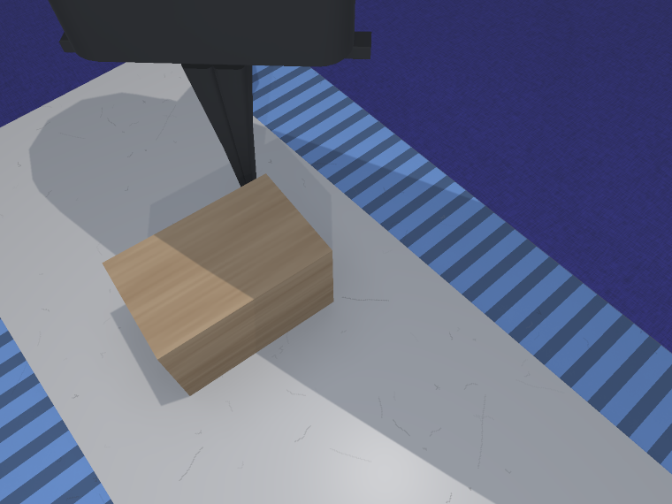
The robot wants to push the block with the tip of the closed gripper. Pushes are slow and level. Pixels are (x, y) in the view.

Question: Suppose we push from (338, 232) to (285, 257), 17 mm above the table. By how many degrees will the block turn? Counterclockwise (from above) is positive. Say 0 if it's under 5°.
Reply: 0
